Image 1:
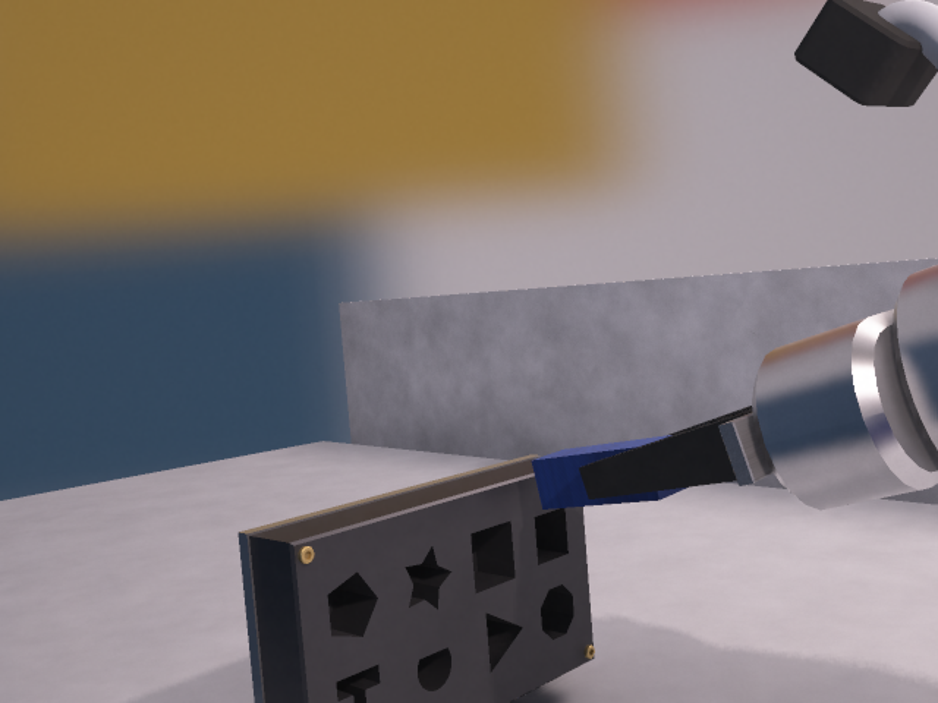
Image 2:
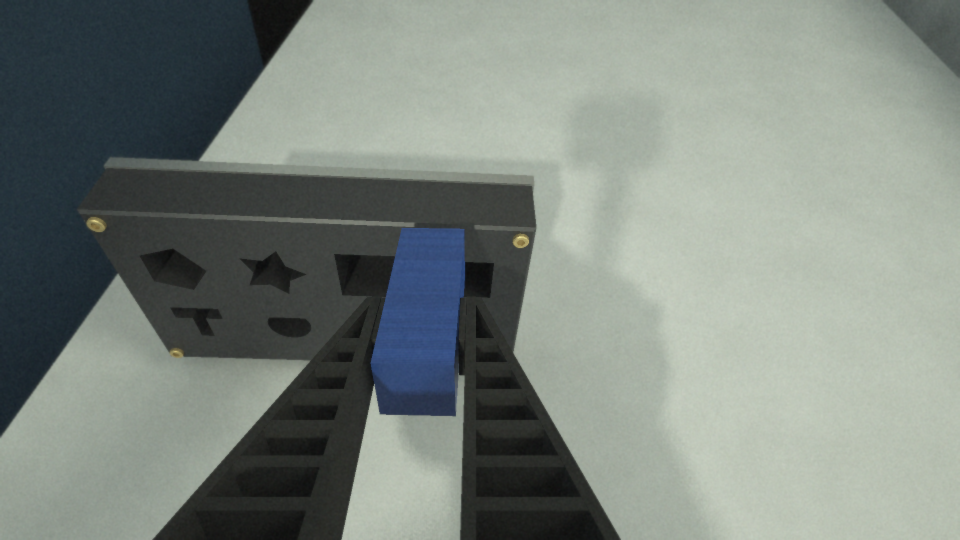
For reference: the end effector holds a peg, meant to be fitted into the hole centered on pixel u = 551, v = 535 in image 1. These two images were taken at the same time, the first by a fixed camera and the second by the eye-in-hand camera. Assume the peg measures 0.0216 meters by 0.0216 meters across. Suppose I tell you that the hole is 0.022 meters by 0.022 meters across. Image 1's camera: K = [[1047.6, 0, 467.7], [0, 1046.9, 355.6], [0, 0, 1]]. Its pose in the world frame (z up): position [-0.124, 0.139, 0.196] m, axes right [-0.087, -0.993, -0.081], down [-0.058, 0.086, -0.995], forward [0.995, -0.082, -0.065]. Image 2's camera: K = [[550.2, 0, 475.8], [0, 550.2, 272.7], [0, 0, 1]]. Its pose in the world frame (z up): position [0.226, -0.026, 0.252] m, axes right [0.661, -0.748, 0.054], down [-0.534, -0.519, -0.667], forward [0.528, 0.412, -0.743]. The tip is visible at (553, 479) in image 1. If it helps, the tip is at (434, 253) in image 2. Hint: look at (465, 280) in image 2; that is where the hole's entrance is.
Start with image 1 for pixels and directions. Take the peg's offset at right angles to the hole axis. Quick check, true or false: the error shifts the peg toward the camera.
True

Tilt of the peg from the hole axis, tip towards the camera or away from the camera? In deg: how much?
away, 4 degrees

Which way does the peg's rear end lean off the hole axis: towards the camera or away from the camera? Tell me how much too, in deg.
towards, 4 degrees

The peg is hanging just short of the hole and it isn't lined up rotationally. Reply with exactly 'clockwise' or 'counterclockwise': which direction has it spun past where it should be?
counterclockwise

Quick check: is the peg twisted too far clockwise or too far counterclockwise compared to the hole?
counterclockwise

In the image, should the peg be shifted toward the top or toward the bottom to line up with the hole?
Toward the bottom

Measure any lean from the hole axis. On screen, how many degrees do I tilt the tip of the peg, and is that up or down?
8°, up

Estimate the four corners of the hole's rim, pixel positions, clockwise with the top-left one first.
(534, 516), (564, 506), (568, 553), (538, 565)

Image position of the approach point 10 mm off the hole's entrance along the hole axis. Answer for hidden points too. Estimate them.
(569, 537)

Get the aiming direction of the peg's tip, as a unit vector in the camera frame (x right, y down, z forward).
[-0.68, 0.16, 0.72]

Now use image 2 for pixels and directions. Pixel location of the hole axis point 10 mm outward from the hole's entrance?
(465, 298)

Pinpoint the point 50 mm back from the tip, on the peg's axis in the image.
(419, 358)

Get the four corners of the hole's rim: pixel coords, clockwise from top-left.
(439, 260), (494, 263), (490, 297), (438, 296)

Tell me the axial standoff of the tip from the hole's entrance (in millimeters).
13.5 mm

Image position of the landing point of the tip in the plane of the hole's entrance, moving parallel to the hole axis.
(436, 227)

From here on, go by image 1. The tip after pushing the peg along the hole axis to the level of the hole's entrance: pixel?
(529, 477)

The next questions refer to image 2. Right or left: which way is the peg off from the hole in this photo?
It's off to the left.

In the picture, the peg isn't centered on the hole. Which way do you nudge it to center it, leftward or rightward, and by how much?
Rightward, 12.4 mm
